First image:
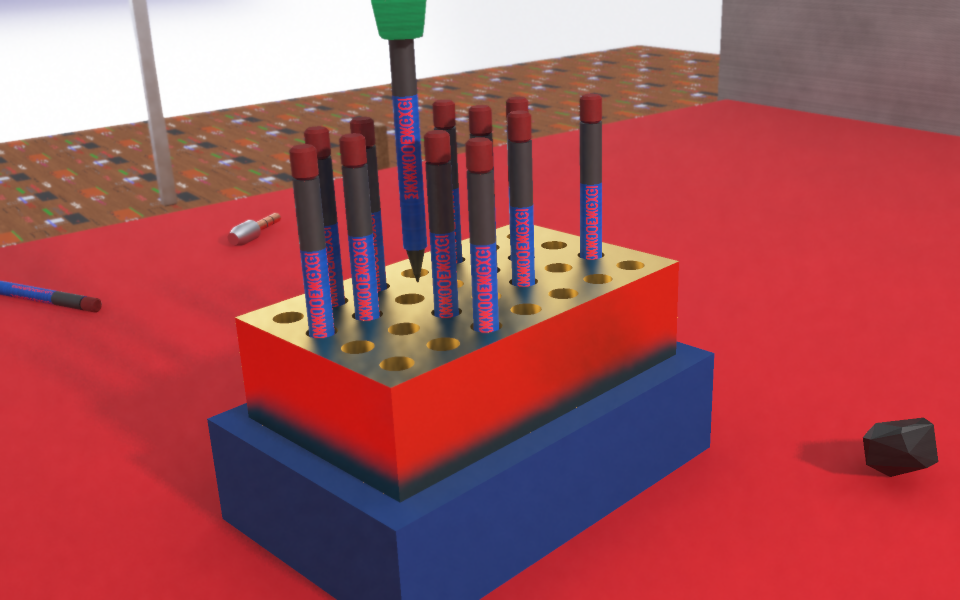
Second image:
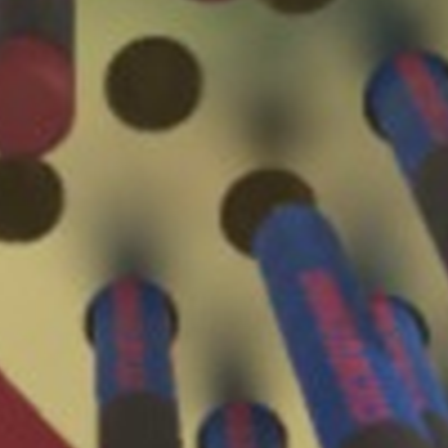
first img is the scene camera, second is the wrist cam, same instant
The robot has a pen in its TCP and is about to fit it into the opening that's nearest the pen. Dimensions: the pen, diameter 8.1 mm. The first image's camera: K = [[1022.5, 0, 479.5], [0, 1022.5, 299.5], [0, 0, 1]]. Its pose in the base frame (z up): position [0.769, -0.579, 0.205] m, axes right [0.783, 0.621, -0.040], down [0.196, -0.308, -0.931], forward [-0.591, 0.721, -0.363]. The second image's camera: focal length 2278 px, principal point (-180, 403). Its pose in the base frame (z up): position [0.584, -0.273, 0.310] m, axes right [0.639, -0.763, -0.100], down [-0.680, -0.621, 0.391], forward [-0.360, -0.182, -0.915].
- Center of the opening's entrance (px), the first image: (409, 298)
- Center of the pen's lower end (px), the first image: (417, 281)
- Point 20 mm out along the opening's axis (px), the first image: (405, 243)
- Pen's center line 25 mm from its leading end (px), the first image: (412, 212)
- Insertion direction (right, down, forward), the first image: [0.04, 0.93, 0.36]
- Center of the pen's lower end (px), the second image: (279, 204)
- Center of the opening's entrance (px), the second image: (268, 214)
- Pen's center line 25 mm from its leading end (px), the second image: (312, 289)
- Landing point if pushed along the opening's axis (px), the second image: (274, 186)
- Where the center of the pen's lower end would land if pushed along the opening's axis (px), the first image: (418, 298)
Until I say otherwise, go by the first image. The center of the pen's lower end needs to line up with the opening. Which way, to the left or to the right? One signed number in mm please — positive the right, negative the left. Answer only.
-3
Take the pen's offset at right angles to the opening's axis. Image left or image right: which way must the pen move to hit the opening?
Image left
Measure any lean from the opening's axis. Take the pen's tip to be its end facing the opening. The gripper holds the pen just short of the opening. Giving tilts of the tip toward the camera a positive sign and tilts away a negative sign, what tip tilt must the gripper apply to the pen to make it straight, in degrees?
+2.2°
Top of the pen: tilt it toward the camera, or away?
Away
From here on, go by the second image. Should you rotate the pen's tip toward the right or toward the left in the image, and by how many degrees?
Toward the right, 2.1°
